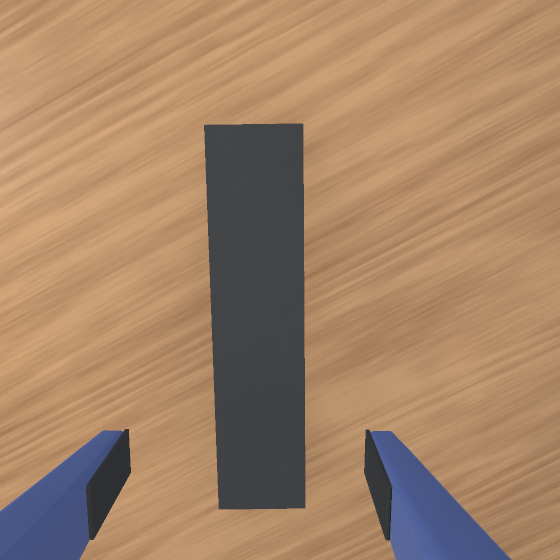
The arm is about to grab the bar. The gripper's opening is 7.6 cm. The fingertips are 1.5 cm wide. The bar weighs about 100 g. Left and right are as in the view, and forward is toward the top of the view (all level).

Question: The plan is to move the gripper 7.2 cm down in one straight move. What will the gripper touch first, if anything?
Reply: The table

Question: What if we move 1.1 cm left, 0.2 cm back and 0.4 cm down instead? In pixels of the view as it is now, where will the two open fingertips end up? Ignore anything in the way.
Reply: (101, 450) and (328, 451)
